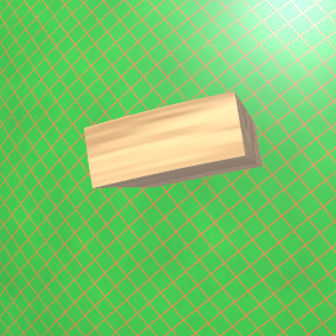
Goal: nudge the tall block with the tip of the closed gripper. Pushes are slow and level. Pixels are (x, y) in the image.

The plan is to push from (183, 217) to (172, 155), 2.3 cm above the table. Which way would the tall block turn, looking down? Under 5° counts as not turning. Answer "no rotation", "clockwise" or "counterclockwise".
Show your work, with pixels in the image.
In the image, it goes mostly up.
The center of mass is at (185, 148). Projected to the push's height, it's at (194, 151).
The push's line passes left of the center of mass.
Pushing up, left of the center of mass, turns it clockwise.
Answer: clockwise
